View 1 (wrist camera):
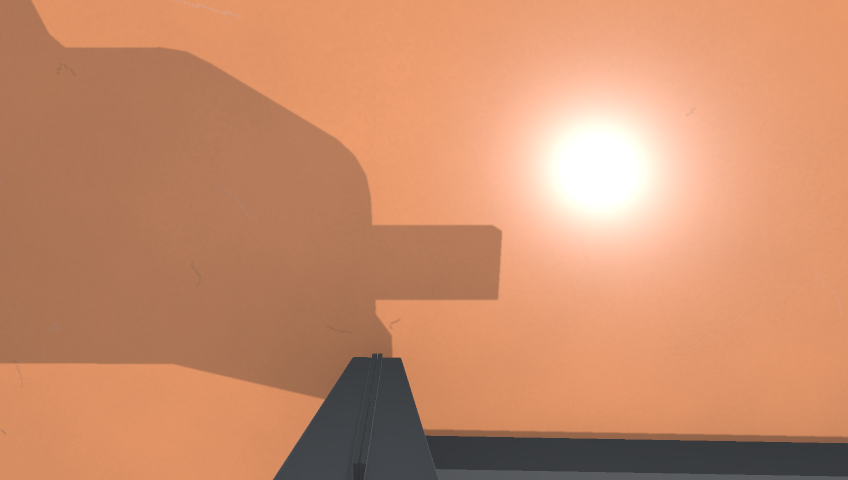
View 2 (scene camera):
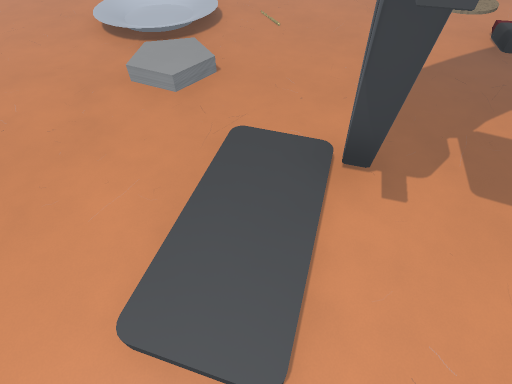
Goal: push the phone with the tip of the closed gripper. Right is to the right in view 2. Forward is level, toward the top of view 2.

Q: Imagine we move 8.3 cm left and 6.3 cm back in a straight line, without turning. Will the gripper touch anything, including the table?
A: Yes
